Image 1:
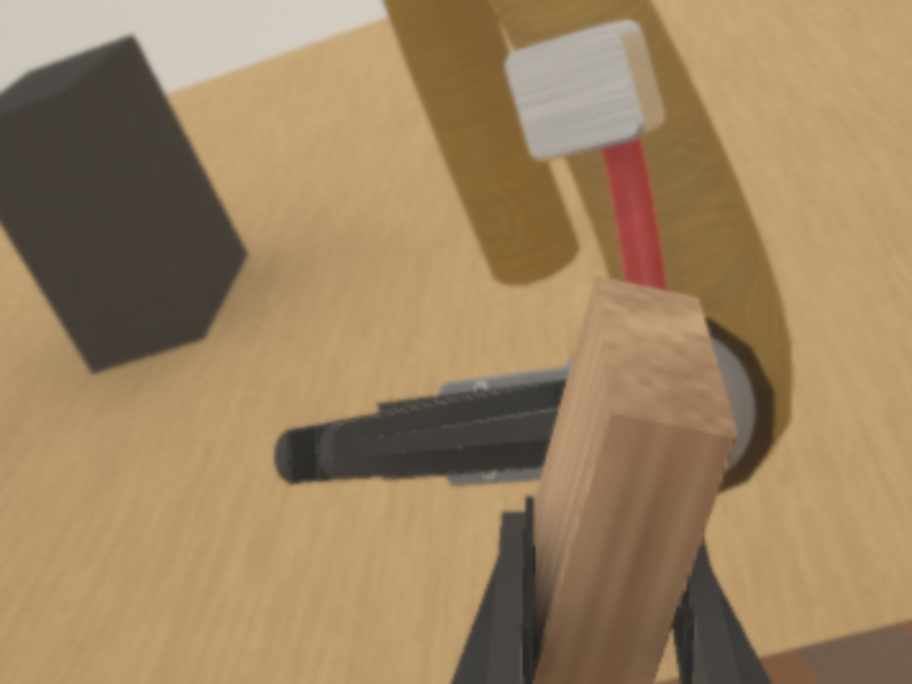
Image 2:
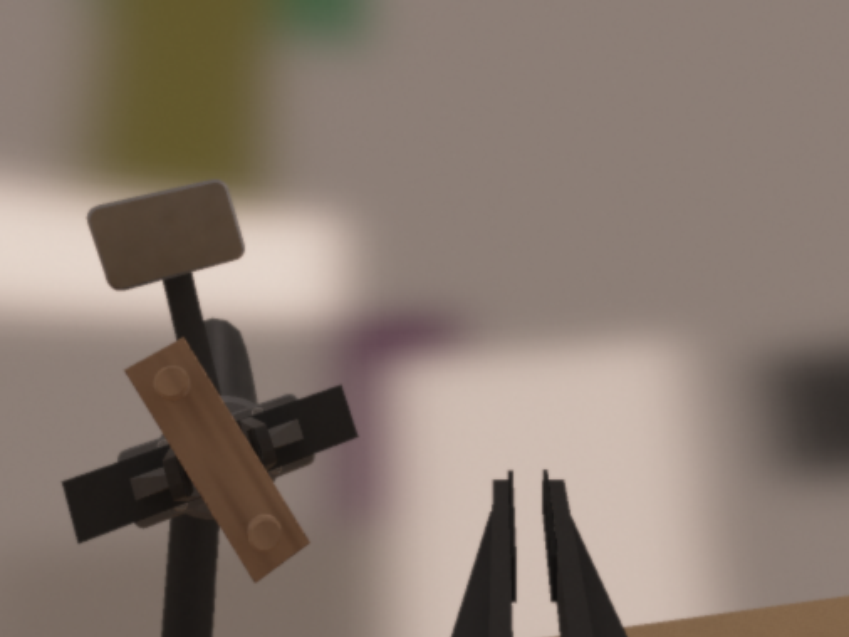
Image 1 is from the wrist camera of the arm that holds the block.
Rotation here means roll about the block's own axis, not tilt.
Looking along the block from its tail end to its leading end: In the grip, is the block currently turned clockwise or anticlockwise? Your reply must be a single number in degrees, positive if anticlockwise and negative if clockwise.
-14

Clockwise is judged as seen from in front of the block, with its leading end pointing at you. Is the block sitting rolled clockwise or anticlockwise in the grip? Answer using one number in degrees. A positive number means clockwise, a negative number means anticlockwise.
-14

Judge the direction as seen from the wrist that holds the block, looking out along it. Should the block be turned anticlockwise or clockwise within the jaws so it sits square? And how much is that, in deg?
14 degrees anticlockwise

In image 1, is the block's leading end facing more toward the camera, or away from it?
away
